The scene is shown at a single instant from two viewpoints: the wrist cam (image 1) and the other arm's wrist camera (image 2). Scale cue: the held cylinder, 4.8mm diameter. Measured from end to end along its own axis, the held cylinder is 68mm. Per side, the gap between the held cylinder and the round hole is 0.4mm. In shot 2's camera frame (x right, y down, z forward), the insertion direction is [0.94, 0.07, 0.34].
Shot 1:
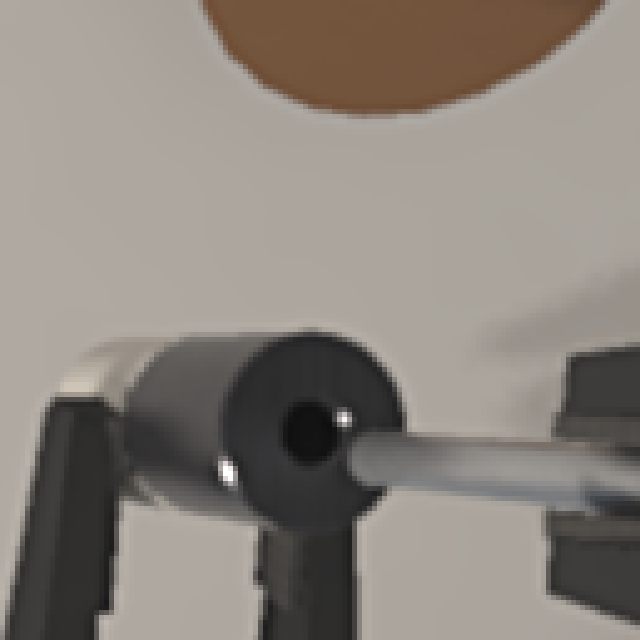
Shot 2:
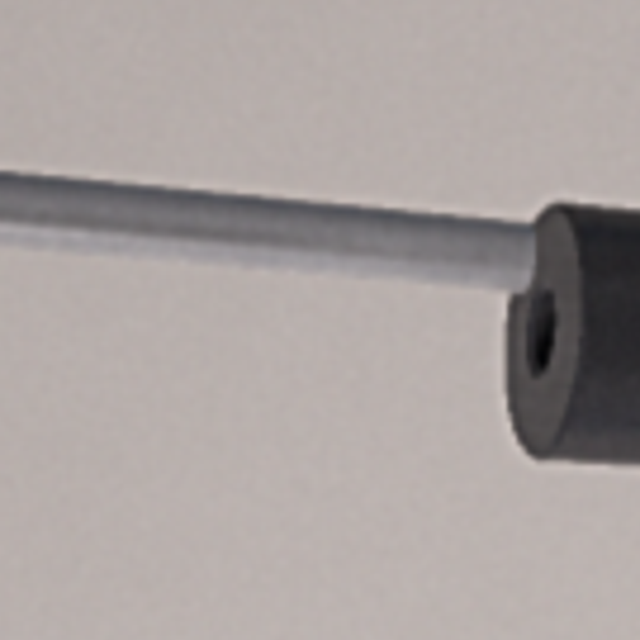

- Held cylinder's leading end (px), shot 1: [374, 458]
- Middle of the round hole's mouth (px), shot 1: [315, 432]
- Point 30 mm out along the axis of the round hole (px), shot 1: [458, 442]
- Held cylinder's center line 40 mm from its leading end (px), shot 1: [589, 477]
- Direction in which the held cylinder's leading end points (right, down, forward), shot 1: [-0.32, -0.04, 0.94]
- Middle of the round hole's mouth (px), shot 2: [540, 330]
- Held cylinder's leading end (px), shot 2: [524, 257]
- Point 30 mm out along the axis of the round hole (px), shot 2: [83, 293]
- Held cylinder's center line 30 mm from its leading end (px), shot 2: [57, 214]
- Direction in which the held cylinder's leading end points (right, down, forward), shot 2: [0.94, 0.07, 0.34]
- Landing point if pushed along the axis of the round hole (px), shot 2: [555, 260]
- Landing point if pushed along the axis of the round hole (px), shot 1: [365, 457]

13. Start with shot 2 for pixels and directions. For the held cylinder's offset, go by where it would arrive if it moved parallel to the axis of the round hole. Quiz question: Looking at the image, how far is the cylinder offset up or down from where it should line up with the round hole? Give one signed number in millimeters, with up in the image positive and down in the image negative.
+5 mm

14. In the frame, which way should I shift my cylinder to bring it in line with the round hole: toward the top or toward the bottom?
bottom

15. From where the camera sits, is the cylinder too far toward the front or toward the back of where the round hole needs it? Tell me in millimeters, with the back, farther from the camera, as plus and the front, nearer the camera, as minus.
-2 mm

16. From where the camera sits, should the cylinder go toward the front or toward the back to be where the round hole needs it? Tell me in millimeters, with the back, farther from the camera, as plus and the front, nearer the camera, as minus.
+2 mm
